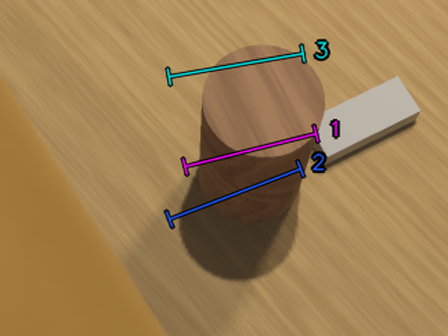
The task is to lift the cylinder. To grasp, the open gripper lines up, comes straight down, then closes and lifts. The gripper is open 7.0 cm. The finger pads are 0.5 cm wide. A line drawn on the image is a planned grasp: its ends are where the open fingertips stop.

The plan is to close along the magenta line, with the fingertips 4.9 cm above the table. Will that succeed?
Yes
